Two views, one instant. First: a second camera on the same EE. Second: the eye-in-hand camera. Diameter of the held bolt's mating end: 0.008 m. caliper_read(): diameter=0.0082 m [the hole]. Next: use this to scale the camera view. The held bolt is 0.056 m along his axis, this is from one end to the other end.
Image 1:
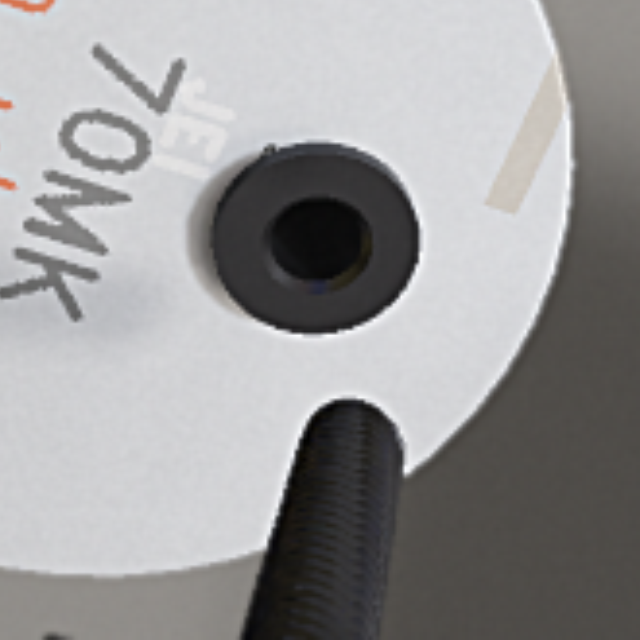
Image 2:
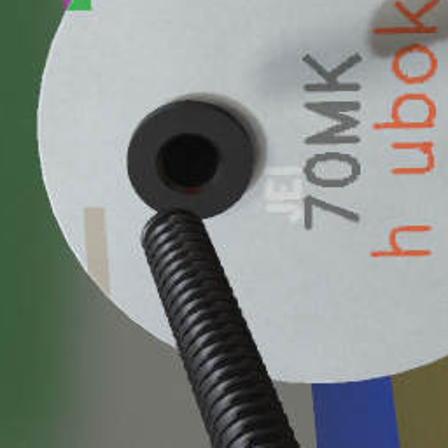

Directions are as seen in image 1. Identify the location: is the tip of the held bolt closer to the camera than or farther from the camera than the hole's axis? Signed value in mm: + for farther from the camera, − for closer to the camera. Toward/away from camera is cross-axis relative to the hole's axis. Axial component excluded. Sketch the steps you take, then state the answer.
Image 1: leading end at (352, 447), hole at (317, 245)
Image 2: leading end at (171, 230), hole at (189, 164)
Let g be the gap along the axis, d the offset away from image 1's camera, and s the offset to the right in image 1
s ≈ -0.5 mm
In image 1 it looks 14.8 mm out along the axis: 0.55 g + 0.83 d = 14.8
In image 2 it looks 8.1 mm out along the axis: 0.46 g - 0.69 d + 0.56 s = 8.1
Solving: g = 22.6 mm, d = 2.9 mm
Answer: 2.9
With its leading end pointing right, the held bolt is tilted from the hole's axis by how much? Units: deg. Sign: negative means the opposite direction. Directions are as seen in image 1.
9
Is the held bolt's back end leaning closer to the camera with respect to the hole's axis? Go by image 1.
yes
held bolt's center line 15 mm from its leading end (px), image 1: (333, 532)
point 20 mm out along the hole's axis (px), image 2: (182, 238)
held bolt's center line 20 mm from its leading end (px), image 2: (220, 355)
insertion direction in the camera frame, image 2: [0.00, -0.28, 0.96]
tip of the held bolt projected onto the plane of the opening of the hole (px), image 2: (181, 147)
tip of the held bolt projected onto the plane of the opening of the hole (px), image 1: (317, 274)
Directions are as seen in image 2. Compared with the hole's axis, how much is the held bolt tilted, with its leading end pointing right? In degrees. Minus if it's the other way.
-20
